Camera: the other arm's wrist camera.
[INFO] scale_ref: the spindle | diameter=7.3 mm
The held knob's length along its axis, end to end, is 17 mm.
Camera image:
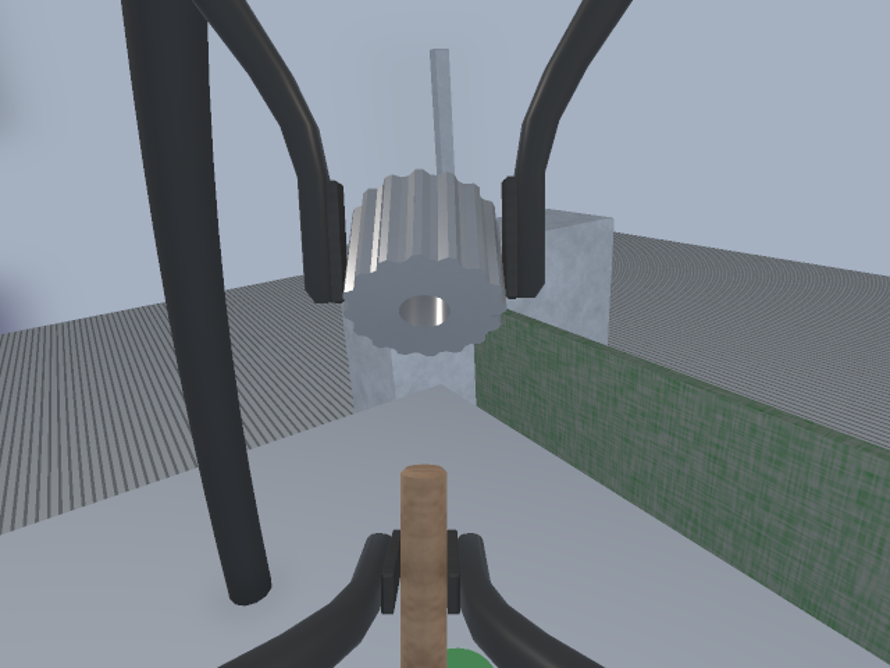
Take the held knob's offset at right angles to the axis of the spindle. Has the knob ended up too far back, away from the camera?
No
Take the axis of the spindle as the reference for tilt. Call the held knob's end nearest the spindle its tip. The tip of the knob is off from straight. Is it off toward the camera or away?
toward
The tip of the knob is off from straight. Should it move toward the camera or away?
away
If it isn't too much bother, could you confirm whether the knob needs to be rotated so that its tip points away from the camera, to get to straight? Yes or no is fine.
Yes
